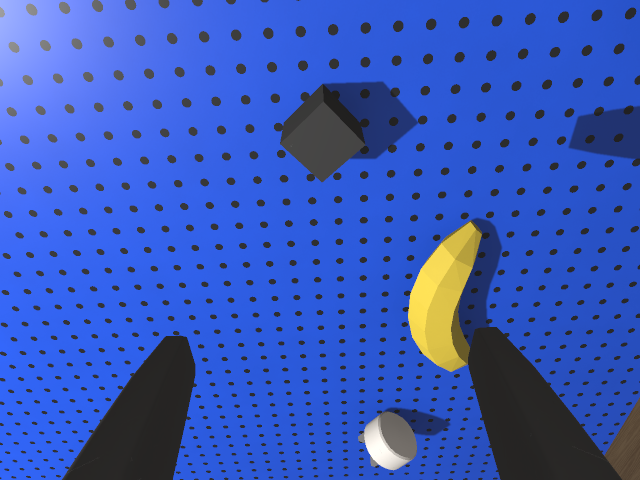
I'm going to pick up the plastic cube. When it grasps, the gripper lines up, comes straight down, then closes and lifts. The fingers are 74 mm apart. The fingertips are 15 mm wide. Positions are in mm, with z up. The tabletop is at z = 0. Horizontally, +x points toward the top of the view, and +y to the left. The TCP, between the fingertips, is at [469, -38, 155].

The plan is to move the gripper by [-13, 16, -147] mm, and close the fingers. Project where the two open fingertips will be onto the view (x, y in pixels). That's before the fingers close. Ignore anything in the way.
[229, 161] and [361, 156]

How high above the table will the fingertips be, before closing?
8 mm

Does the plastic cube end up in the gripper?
No.

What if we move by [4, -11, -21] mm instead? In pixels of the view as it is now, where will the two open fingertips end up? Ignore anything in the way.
[244, 286] and [491, 279]

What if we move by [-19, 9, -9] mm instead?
[180, 368] and [421, 361]

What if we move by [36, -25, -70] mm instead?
[293, 125] and [506, 117]
